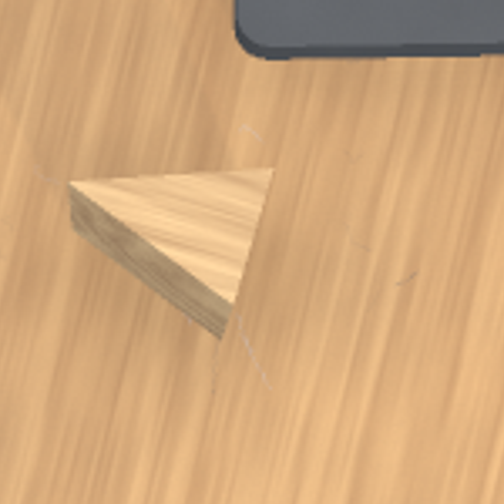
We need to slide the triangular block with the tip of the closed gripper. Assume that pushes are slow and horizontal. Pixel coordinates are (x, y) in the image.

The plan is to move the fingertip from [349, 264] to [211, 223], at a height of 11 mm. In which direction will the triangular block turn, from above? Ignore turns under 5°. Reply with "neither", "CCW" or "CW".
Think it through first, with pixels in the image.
In the image, it goes mostly left.
The center of mass is at [187, 241]. Projected to the push's height, it's at [185, 252].
The push's line passes above the center of mass.
Pushing left, above the center of mass, turns it counterclockwise.
Answer: CCW
